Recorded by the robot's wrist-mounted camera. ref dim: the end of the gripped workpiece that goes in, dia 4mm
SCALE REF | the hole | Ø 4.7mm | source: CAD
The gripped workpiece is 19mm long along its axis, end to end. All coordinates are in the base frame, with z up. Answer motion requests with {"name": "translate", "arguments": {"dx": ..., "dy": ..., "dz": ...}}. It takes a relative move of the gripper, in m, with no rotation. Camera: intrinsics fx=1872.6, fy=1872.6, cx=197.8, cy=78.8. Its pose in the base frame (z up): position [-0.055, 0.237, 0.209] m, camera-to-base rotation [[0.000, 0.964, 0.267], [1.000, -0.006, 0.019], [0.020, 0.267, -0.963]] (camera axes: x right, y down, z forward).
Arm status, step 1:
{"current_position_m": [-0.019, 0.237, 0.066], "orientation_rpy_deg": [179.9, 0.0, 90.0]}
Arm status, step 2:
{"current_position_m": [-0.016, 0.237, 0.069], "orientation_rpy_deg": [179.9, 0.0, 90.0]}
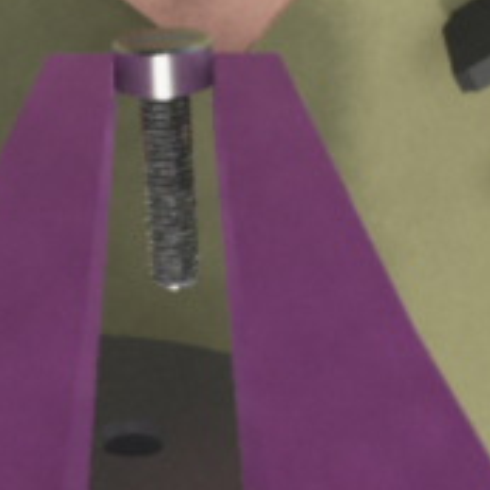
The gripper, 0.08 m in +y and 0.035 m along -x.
{"name": "translate", "arguments": {"dx": -0.035, "dy": 0.080, "dz": 0.000}}
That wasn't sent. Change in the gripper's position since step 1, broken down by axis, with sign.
[0.003, 0.000, 0.003]
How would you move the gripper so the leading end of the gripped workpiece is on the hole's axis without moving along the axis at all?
{"name": "translate", "arguments": {"dx": 0.000, "dy": -0.003, "dz": 0.003}}
